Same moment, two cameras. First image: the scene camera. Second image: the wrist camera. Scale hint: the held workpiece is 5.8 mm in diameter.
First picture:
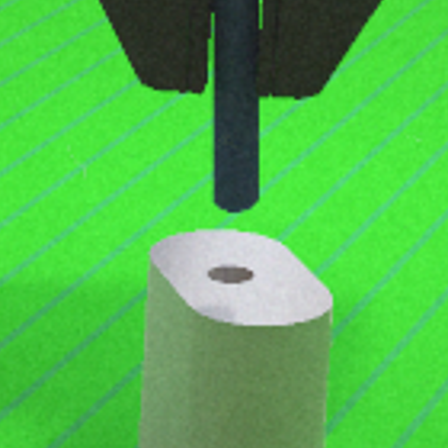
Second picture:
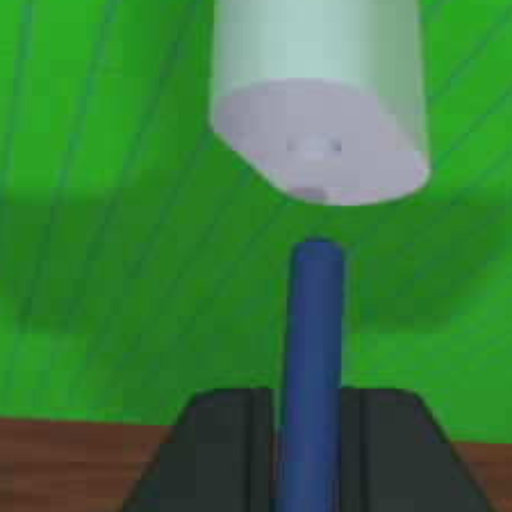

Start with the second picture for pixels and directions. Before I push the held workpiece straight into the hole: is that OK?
No. Swing the held workpiece's tail end 3.3 deg to the right and 4.9 deg further from the camera, pivoting on its tip. Shift the held workpiece 2.8 mm nearer to the camera. Then push it straight in.
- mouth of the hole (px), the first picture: (230, 274)
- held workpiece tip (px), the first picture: (235, 208)
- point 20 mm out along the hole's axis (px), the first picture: (239, 122)
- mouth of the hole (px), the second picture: (314, 148)
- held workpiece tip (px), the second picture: (317, 244)
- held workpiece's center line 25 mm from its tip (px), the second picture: (305, 500)
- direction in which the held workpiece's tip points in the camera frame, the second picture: [0.05, -0.81, 0.59]
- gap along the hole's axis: 9.8 mm
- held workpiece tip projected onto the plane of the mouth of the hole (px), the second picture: (316, 159)
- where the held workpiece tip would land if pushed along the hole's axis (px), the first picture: (231, 282)

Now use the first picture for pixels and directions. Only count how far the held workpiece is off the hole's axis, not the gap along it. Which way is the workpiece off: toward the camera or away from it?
Toward the camera, 2.8 mm.

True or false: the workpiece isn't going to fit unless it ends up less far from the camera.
False
